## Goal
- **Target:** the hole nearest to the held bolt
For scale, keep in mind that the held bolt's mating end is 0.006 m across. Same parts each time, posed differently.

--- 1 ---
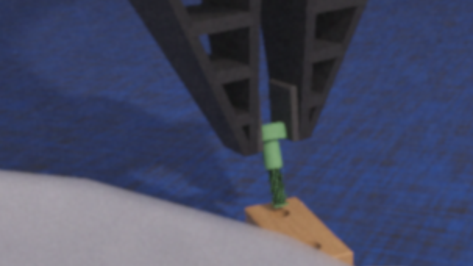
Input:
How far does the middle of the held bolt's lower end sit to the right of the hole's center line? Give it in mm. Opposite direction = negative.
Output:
0
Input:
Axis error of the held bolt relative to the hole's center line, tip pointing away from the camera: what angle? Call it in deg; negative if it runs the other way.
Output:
-21
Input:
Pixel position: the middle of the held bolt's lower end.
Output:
(280,206)

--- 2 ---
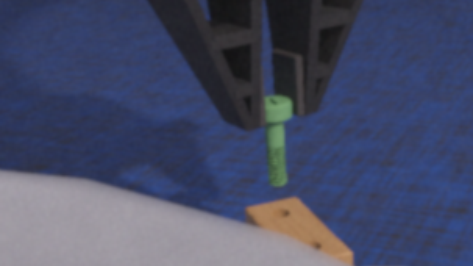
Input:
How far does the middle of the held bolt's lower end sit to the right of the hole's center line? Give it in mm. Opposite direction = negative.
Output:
0
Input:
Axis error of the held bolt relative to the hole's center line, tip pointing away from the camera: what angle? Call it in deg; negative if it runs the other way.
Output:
0
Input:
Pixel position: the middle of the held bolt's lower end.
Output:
(277,182)

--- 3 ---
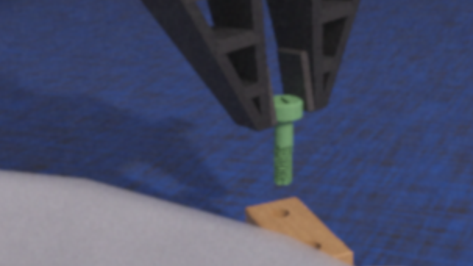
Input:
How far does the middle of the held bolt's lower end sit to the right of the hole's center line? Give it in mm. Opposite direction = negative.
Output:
+2
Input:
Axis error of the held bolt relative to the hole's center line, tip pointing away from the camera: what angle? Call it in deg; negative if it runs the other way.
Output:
0
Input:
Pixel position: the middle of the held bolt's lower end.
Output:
(282,181)

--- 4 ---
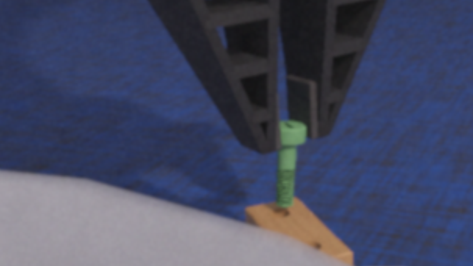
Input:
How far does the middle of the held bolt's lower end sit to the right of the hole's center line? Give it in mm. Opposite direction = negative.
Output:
+2
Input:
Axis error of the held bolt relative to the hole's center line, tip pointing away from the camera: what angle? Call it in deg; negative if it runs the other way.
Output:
-4
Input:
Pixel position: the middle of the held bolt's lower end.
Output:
(284,204)
